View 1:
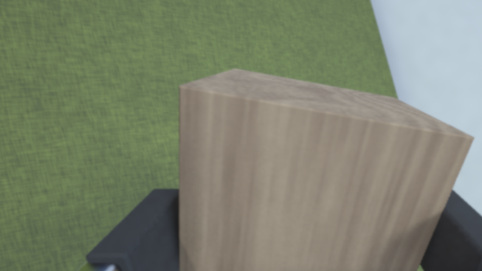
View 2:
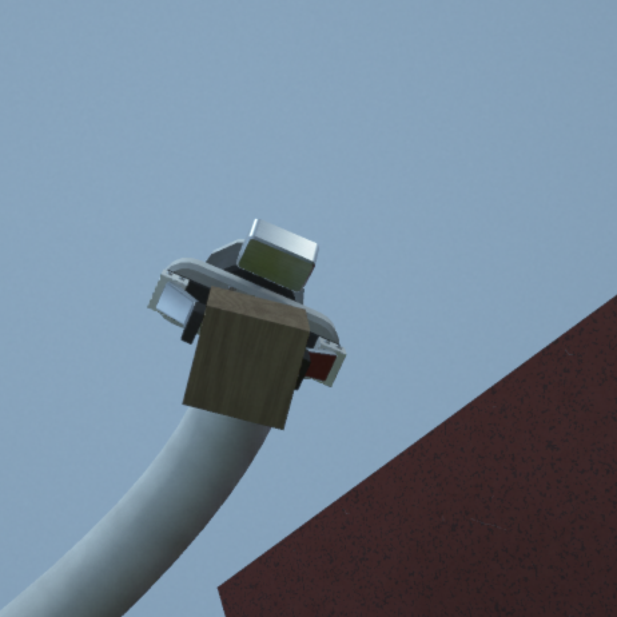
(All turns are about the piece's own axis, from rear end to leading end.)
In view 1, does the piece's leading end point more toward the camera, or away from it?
away
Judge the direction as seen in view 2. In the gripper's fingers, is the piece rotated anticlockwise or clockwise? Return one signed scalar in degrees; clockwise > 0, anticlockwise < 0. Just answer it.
-10
